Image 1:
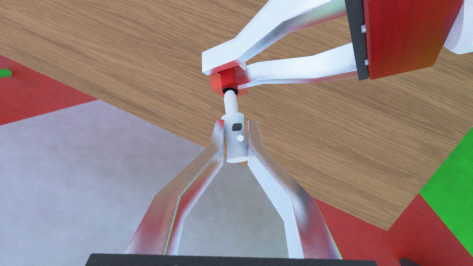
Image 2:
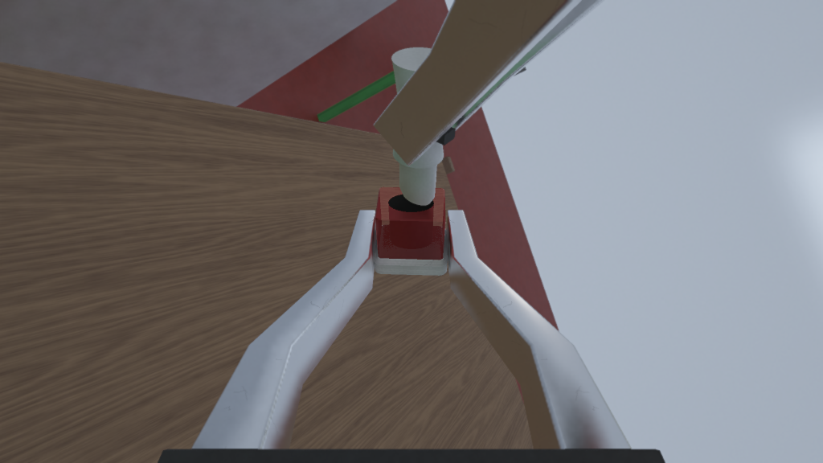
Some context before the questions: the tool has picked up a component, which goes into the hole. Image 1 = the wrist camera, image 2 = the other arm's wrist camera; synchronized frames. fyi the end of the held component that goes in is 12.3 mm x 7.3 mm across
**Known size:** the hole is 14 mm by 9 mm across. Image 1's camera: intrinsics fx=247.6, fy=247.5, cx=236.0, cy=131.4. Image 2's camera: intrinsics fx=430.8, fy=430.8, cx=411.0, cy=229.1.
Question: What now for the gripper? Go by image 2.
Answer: Turn the component 37 degrees anticlockwise, as seen from its tail end. Move the component 1.7 mm to the left. Then guide it straight in.
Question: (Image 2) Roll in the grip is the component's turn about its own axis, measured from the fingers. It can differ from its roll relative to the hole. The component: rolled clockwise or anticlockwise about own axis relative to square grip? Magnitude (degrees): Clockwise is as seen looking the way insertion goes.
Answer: 9 degrees clockwise
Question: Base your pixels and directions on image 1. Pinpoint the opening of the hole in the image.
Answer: (230, 91)
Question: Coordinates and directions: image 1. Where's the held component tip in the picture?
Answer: (229, 93)
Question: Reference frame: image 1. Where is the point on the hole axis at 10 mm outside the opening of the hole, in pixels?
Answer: (232, 106)
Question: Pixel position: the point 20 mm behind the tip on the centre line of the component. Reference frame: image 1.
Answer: (233, 123)
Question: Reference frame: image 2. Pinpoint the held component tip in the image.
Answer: (416, 197)
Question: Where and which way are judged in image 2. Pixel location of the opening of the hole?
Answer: (411, 202)
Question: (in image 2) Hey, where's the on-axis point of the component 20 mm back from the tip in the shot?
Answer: (418, 140)
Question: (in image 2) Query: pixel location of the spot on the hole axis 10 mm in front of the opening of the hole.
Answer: (410, 176)
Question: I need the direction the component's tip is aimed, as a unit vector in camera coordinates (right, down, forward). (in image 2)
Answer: [-0.02, 0.72, 0.69]
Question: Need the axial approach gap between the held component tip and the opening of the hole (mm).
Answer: 1.9
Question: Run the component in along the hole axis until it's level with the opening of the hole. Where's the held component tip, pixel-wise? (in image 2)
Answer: (416, 202)
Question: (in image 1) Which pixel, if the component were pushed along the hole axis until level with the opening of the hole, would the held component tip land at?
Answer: (228, 91)
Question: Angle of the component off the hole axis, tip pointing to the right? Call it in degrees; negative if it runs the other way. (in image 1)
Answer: 0
